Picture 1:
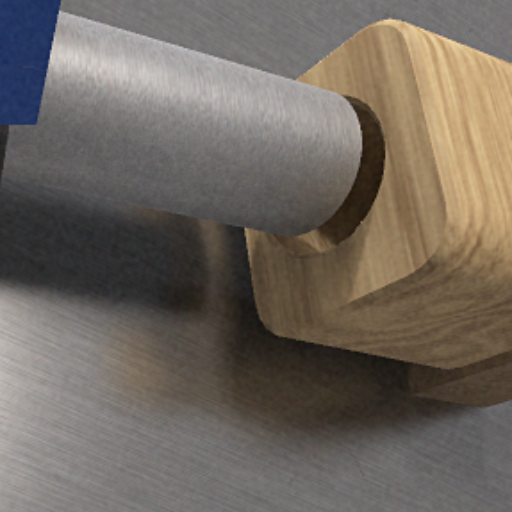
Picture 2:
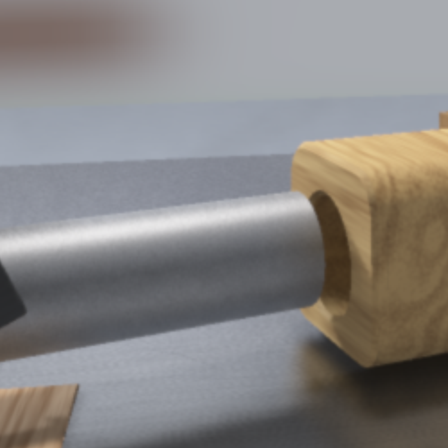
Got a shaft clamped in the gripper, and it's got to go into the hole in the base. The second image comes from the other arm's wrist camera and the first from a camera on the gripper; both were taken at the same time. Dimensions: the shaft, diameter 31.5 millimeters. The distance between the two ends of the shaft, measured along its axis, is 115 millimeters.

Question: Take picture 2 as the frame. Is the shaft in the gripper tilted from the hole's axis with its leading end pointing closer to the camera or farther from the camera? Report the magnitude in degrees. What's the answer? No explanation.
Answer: Farther, 2 deg
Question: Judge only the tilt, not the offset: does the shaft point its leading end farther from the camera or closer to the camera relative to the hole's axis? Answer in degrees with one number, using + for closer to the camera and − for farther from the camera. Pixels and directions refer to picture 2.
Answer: -2
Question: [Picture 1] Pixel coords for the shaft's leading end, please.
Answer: (301, 163)
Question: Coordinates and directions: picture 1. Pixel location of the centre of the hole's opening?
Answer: (316, 177)
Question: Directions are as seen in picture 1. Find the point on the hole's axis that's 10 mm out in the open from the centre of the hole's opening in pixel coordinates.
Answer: (280, 167)
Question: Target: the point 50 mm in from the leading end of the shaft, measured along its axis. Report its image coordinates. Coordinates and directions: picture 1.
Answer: (103, 113)
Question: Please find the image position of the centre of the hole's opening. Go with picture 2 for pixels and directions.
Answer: (325, 255)
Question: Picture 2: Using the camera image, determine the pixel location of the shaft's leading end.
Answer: (301, 248)
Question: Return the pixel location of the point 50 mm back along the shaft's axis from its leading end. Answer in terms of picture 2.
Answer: (116, 276)
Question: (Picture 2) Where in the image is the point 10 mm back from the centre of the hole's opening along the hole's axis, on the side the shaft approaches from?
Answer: (291, 260)
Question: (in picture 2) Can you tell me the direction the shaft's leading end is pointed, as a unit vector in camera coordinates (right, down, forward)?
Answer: [0.87, -0.07, 0.48]
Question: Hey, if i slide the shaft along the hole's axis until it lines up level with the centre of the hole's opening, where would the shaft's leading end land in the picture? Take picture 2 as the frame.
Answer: (325, 245)
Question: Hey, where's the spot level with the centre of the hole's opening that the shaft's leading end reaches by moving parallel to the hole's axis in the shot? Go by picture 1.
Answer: (326, 170)
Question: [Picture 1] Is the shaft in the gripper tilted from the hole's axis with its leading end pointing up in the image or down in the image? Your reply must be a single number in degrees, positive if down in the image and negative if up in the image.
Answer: -2
